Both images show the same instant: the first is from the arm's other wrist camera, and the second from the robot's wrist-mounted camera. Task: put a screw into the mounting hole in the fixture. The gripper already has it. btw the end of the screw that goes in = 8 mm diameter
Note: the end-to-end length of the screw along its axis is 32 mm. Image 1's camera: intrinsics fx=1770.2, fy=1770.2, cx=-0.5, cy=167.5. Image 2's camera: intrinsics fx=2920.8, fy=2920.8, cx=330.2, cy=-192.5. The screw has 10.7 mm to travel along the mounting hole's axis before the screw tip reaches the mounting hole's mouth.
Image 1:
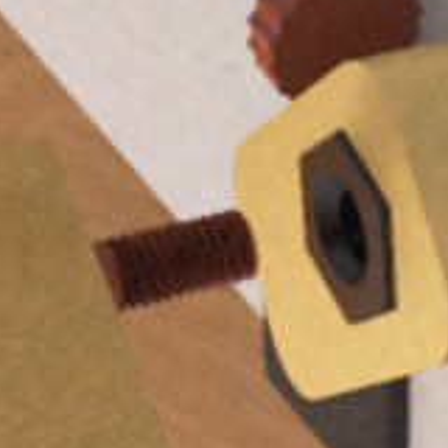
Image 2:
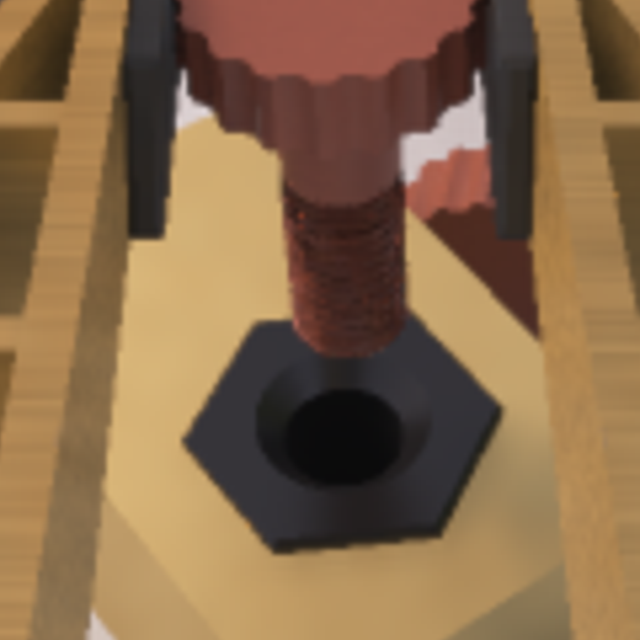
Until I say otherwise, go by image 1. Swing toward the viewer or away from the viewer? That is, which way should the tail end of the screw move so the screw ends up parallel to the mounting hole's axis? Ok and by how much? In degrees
0°

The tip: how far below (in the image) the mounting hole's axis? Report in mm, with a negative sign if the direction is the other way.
-1.0

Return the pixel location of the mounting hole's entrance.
(340, 230)

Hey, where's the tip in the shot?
(243, 244)

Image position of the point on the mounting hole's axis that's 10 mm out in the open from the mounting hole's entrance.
(252, 251)

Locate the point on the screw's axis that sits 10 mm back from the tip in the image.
(153, 265)

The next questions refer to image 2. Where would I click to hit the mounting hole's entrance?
(343, 419)

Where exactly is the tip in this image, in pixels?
(350, 313)

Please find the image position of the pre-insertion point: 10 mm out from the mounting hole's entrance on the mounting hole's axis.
(336, 325)

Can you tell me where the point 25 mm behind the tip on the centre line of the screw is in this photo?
(333, 47)

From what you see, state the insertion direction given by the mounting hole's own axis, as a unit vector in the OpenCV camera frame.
[0.04, 0.76, 0.65]

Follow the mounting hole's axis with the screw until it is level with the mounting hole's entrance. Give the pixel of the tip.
(356, 414)

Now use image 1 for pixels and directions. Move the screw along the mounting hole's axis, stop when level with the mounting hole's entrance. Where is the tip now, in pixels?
(338, 221)
